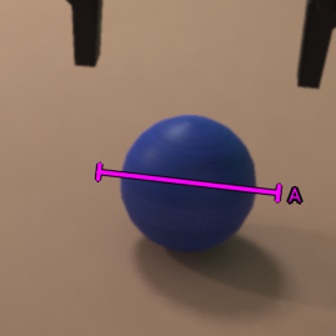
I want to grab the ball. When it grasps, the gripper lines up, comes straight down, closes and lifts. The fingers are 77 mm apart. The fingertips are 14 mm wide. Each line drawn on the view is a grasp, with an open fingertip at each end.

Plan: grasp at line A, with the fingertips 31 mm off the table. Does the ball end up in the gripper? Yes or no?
Yes
